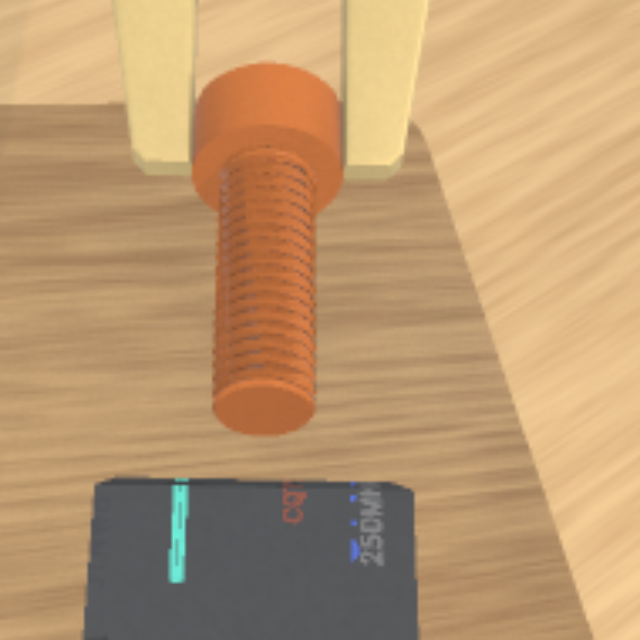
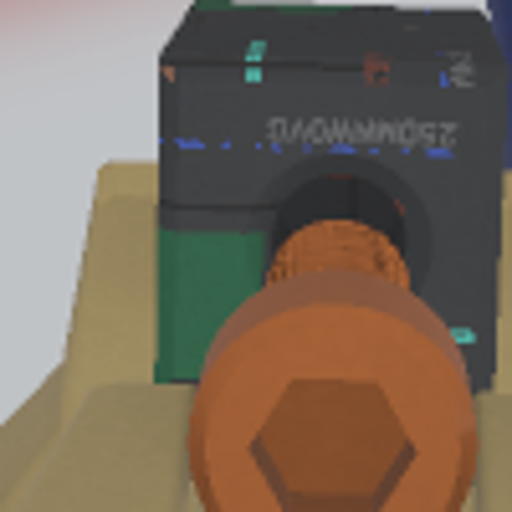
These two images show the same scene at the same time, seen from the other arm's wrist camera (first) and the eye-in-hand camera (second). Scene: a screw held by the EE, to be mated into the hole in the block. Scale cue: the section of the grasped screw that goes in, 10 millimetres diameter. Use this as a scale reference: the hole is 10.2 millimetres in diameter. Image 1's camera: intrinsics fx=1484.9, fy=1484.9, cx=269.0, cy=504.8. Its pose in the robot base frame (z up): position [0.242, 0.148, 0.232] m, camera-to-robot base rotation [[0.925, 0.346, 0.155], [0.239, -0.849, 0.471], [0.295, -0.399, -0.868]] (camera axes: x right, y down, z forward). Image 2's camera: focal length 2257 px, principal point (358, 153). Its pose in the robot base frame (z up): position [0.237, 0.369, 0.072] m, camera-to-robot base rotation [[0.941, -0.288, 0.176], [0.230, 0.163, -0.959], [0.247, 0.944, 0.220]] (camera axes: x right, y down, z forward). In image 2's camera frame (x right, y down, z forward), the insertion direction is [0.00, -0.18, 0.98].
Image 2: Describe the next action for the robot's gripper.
It's lined up and straight, so guide it straight in.
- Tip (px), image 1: (263, 411)
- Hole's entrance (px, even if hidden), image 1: (261, 537)
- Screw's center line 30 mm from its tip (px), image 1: (267, 162)
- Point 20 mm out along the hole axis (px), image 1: (264, 350)
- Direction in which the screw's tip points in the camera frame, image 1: [-0.01, 0.88, -0.47]
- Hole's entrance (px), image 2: (339, 245)
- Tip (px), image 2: (337, 286)
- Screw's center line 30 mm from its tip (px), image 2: (333, 411)
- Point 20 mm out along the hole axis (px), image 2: (337, 311)
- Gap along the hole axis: 1.31 cm
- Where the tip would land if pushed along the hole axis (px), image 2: (339, 245)
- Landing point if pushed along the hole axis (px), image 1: (261, 537)
